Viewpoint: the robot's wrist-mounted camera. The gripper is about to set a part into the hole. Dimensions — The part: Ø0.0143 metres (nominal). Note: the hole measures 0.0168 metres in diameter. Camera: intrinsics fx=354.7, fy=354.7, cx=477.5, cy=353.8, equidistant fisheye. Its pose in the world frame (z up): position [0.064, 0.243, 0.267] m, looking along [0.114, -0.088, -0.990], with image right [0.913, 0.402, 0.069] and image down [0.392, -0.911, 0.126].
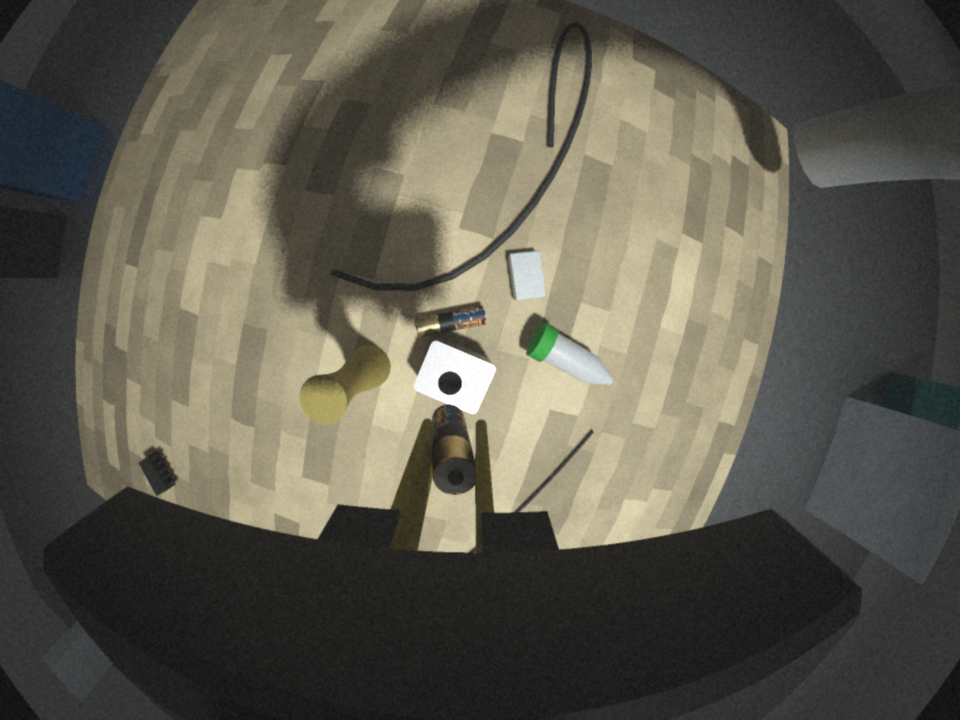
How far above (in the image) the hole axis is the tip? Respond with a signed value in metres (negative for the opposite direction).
0.0012

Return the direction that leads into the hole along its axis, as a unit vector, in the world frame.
[0.00, 0.00, -1.00]

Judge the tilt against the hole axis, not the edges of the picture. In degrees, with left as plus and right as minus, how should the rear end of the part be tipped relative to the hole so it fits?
+3.2°

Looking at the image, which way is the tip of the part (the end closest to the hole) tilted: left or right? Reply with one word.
left

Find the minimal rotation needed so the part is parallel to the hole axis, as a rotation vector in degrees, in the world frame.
[-2, -5, 0]

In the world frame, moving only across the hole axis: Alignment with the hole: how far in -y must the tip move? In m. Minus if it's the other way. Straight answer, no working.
0.0010

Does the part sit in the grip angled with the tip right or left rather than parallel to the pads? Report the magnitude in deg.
left, 6.6°

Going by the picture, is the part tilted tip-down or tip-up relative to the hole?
tip-up

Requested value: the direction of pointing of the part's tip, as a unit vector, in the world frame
[-0.08, 0.04, -1.00]

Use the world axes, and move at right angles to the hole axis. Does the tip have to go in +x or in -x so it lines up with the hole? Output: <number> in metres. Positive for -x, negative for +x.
-0.0007
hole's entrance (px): (450,383)
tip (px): (448,418)
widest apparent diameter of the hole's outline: 25 px
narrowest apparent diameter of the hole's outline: 24 px
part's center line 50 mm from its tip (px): (455,477)
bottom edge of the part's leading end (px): (448,433)
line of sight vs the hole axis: 12.0°
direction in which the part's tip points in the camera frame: [-0.12, -0.19, 0.97]

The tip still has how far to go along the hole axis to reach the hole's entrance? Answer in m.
Unclear from nearly end-on: probably 0.0650 to 0.0900 m. A side view would settle it.
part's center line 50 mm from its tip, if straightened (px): (446,467)
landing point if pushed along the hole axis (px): (449,381)
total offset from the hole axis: 0.0012 m
